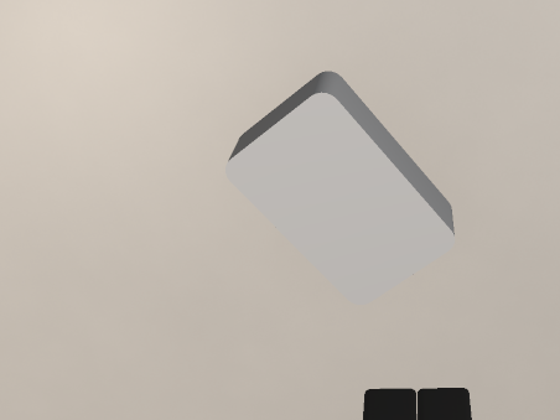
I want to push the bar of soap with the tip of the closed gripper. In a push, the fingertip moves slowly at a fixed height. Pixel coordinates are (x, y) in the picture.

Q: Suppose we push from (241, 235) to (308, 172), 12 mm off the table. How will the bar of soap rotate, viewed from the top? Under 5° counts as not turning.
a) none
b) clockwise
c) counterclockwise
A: b
